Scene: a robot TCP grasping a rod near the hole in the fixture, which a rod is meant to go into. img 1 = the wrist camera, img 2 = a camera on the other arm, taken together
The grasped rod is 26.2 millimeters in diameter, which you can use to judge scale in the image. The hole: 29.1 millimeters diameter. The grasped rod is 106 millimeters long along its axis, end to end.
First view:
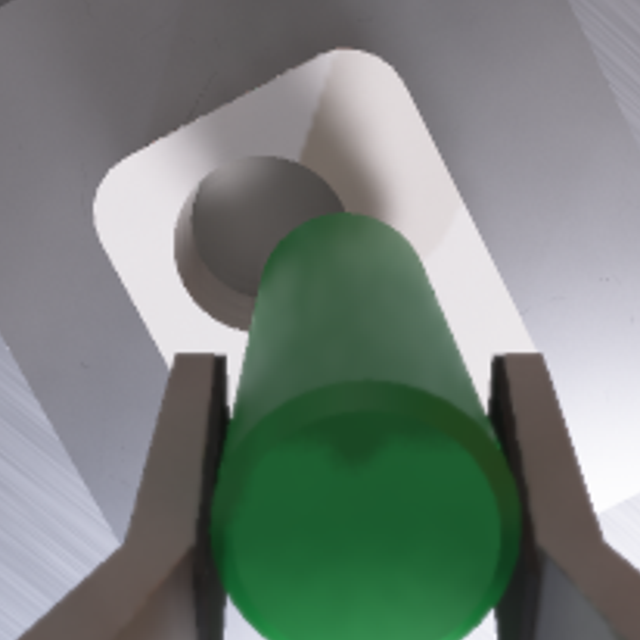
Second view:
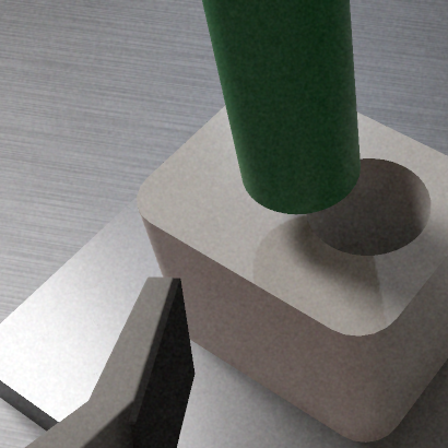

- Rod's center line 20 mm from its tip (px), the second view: [292, 108]
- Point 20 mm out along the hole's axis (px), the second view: [366, 145]
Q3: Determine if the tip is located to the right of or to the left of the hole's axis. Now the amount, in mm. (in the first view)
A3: 13.1 mm right
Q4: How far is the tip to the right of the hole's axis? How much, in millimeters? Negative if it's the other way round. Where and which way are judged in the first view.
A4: +13.1
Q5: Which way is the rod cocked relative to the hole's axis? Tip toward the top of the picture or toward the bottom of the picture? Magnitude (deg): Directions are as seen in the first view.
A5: 1 degree up
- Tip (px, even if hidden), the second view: [301, 174]
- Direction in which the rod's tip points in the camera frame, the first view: [-0.01, -0.24, 0.97]
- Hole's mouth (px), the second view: [368, 205]
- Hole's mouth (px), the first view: [262, 245]
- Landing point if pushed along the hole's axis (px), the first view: [343, 282]
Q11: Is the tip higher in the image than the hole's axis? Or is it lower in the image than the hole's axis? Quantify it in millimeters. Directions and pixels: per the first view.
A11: 6.1 mm lower
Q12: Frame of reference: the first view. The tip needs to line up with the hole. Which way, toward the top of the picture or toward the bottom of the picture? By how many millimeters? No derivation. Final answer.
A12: 6.1 mm up
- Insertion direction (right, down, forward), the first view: [0.00, -0.23, 0.97]
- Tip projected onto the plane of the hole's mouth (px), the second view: [306, 208]
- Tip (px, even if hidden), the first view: [343, 295]
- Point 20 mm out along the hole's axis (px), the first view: [256, 264]
